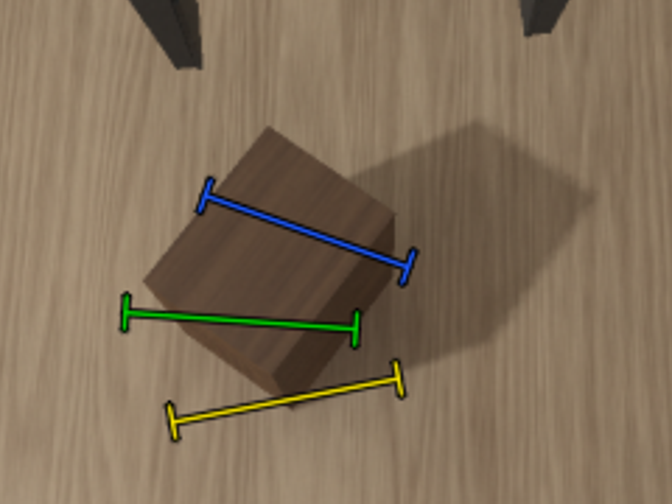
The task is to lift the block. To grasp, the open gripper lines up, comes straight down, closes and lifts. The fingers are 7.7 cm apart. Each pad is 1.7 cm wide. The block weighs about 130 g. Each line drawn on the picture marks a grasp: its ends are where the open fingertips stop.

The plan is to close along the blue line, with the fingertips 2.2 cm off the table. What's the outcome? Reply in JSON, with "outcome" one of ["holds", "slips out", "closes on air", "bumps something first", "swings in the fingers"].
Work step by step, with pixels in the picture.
Open fingertips: [205, 195] and [407, 267]
Way in: clear.
The fingers overlap it by 4.6 cm from their tips.
Width at the pads: 5.1 cm
Once gripped, the pads press on it about 5° from head-on.
Weight: about 130 g
Center of mass: [280, 278], 2.5 cm horizontally from the middle of where it's gripped
The pads can hold that.
Answer: {"outcome": "holds"}
